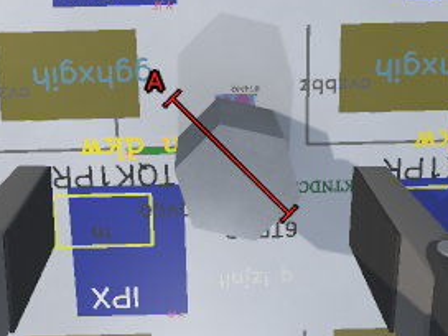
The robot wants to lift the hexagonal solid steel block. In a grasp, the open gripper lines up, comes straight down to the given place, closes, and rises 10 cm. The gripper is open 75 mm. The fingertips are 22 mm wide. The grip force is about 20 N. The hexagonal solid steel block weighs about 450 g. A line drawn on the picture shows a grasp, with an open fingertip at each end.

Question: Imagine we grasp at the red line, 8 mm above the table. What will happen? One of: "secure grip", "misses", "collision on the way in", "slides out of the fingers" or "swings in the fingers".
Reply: secure grip
